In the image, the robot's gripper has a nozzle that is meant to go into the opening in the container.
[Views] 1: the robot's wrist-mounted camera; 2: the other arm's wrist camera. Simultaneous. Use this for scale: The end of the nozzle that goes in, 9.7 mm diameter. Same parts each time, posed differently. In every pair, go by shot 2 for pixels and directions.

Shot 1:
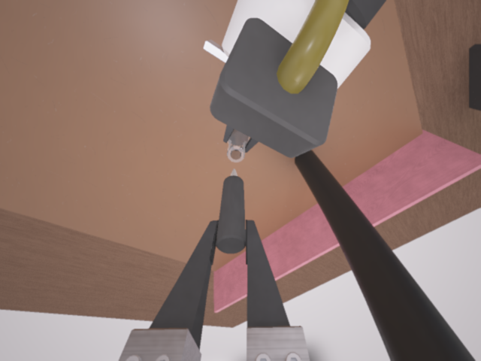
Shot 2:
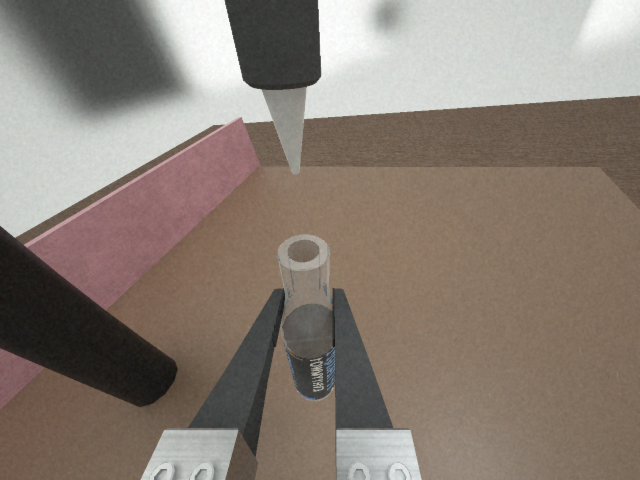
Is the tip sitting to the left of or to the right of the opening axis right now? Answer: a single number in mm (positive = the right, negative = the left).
-0.1
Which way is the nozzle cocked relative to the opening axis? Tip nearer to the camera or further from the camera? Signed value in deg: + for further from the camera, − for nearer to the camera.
1
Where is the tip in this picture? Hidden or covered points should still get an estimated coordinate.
(295,172)
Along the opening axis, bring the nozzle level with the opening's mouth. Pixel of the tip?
(303,250)

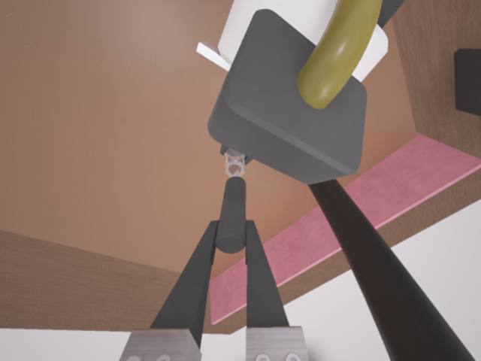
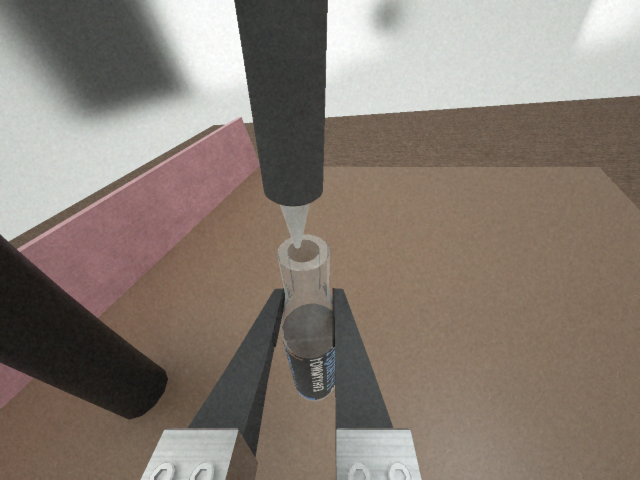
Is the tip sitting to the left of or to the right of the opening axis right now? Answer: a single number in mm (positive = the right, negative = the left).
-1.8
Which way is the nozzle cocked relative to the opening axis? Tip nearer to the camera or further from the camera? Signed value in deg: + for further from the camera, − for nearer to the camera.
0
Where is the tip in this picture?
(297,246)
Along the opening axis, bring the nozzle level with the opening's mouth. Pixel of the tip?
(298,253)

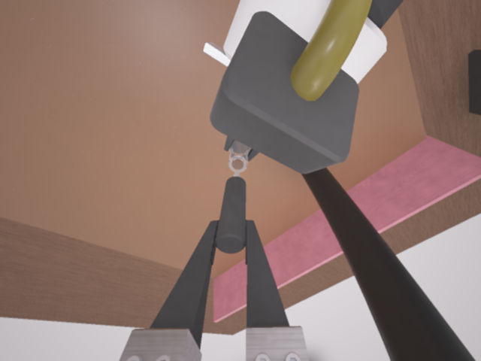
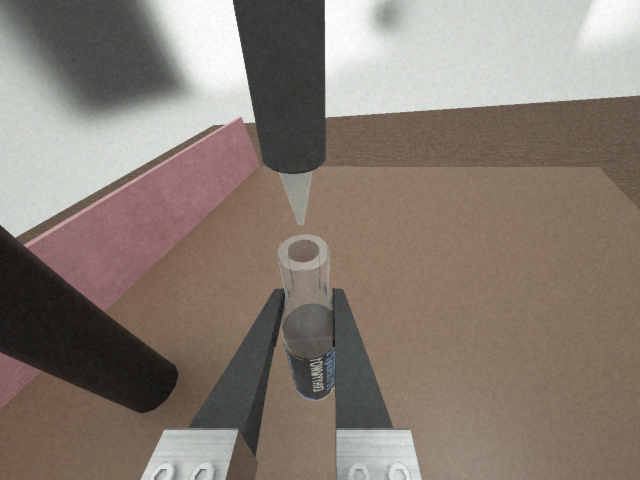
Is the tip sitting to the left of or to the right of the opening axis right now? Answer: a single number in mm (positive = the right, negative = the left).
0.0
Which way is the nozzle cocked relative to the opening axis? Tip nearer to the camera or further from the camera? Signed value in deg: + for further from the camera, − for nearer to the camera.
0
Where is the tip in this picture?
(300,223)
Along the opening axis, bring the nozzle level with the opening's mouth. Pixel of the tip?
(303,250)

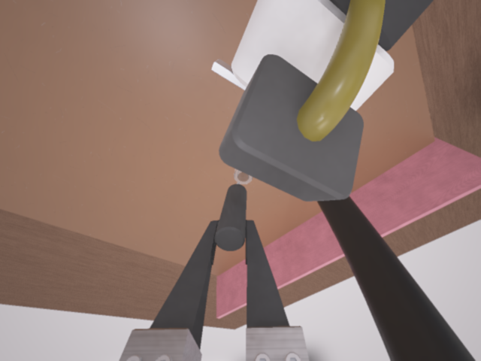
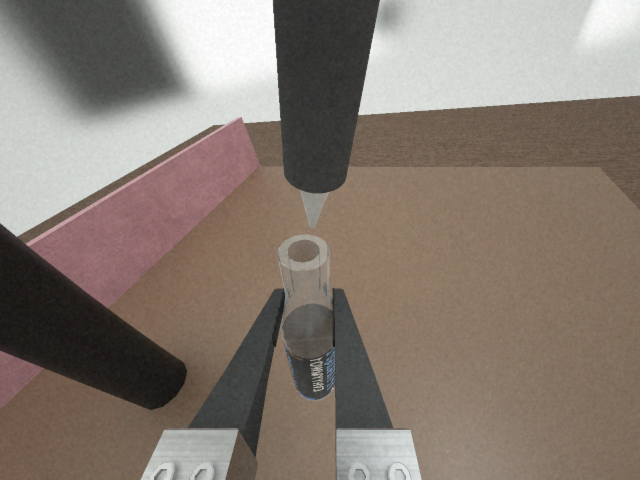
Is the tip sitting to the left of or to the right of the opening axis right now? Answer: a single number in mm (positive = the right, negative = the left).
3.5
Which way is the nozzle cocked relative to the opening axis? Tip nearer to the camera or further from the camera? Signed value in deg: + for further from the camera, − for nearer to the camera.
12
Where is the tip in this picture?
(312,225)
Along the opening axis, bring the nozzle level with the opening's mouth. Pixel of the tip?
(313,247)

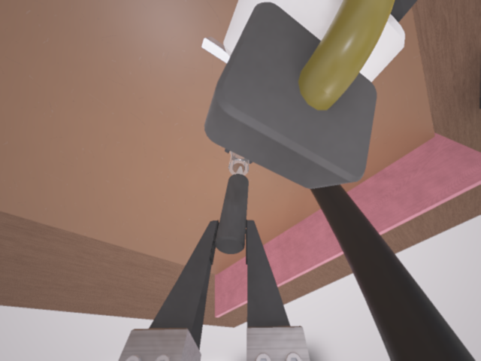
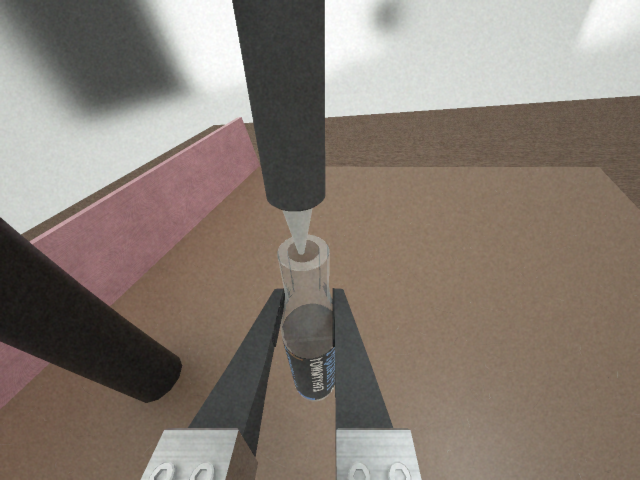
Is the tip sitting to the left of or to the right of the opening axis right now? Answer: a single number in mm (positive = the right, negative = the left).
-0.8
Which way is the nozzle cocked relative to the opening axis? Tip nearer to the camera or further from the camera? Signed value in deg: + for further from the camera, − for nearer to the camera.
-3
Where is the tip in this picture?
(301,252)
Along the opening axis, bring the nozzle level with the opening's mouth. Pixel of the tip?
(301,257)

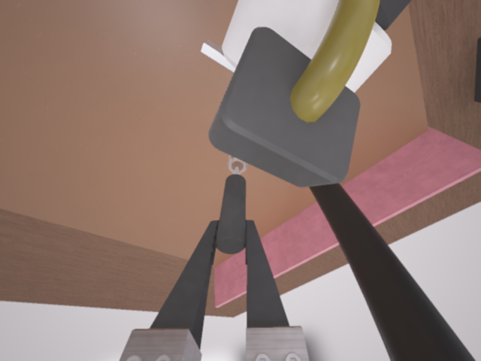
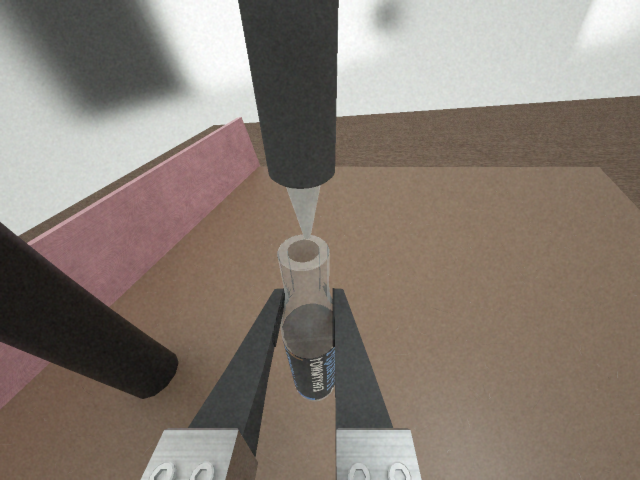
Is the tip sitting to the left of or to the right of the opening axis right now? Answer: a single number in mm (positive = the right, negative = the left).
1.6
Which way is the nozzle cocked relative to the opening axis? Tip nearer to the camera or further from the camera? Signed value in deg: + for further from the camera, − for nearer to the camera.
0
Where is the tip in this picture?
(307,236)
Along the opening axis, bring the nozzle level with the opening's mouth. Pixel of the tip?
(309,261)
